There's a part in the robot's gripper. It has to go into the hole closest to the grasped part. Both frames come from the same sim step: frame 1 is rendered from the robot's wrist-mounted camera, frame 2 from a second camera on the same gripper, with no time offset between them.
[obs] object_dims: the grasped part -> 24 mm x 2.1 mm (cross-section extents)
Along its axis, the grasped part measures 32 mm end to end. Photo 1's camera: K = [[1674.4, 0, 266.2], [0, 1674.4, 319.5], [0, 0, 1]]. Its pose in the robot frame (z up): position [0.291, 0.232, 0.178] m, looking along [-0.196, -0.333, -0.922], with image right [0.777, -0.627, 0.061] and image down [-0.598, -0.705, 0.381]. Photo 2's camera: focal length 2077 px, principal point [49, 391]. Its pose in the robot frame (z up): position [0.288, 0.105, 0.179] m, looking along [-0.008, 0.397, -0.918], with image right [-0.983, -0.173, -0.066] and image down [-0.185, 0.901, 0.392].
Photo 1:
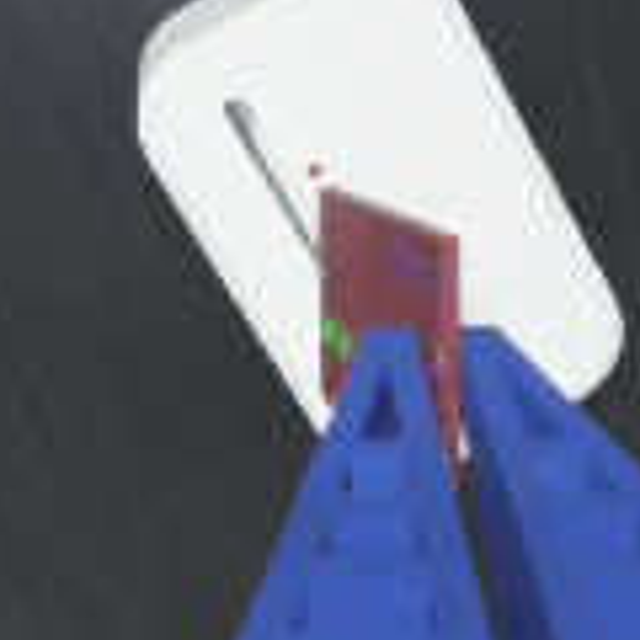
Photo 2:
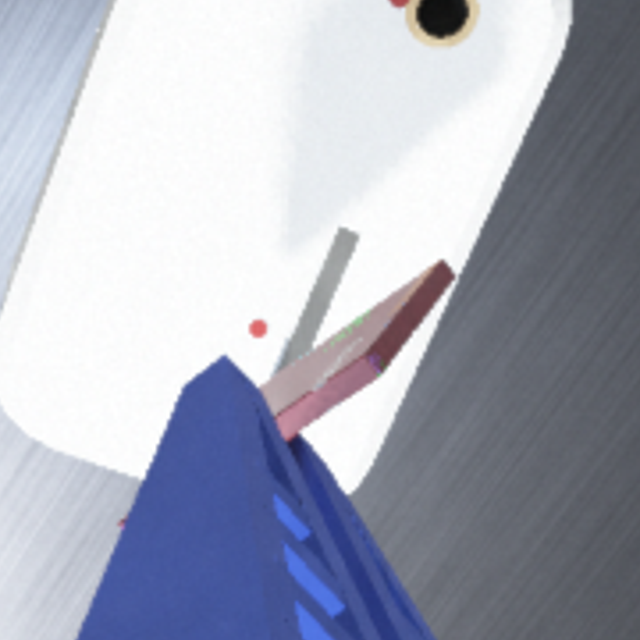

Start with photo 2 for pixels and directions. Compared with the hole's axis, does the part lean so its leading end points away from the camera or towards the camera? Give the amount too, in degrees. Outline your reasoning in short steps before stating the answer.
Leading end at [340, 342]
20 mm back along its center line: [284, 407]
If it were straight, that would be at [356, 437]
The difference has a component of 34.3 px towards the camera
At about 11.59 px/mm, that's 34.3 / 11.59 = 3.0 mm
Its tail end leans asin(3.0 / 20) = 9° that way, so its leading end points away from the camera
Answer: Away, 9°
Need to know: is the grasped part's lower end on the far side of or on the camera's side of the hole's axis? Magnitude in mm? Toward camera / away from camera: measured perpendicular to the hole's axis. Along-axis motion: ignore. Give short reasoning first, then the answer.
Photo 2: leading end at [340, 342], hole at [299, 342]
Photo 1: leading end at [327, 294], hole at [282, 188]
Let g be the gap along the axis, d the offset away from photo 2's camera, and s the offset to the right in photo 2
s ≈ 3.7 mm
In photo 2 it looks 0.5 mm out along the axis: 0.37 g + 0.93 d - 0.02 s = 0.5
In photo 1 it looks 12.3 mm out along the axis: 0.32 g - 0.65 d + 0.69 s = 12.3
Solving: g = 17.5 mm, d = -6.4 mm
Answer: Camera's side, 6.4 mm
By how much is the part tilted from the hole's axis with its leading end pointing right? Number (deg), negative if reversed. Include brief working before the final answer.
Leading end at [340, 342]
20 mm back along its center line: [284, 407]
If it were straight, that would be at [356, 437]
The difference has a component of 66.9 px left
At about 12.79 px/mm, that's 66.9 / 12.79 = 5.2 mm
Its tail end leans asin(5.2 / 20) = 15° that way, so its leading end points right
Answer: 15
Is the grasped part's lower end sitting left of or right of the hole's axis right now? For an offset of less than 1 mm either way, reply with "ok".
Right
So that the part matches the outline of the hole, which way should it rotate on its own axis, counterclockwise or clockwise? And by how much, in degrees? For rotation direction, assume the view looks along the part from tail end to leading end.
Counterclockwise, 30°
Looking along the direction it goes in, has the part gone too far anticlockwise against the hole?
No
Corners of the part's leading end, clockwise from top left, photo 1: [315, 186], [334, 184], [338, 398], [320, 401]
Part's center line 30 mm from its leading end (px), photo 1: [441, 361]
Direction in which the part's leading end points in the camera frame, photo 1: [-0.32, -0.22, 0.92]
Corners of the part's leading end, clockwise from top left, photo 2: [229, 406], [443, 255], [458, 275], [243, 424]
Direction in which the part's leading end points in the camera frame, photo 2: [0.35, -0.28, 0.90]
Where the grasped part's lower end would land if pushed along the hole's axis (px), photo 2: [329, 274]
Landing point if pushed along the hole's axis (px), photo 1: [313, 240]
